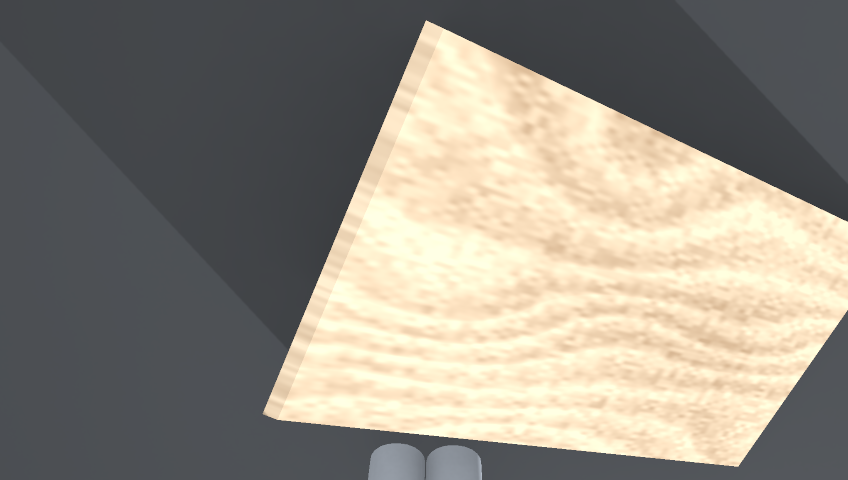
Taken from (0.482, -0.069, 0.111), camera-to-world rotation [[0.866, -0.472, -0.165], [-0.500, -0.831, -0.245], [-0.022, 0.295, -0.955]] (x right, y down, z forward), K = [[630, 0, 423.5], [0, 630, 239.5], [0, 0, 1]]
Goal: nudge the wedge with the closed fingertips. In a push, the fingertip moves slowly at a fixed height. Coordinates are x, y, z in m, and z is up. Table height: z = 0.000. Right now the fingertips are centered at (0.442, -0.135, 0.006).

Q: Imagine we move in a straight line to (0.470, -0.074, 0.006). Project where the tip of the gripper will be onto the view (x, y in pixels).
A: (388, 113)

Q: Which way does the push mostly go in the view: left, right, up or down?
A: up

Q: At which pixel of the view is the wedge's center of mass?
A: (545, 263)

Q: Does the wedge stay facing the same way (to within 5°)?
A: No.

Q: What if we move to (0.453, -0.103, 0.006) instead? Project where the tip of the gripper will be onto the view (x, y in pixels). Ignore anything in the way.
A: (389, 298)
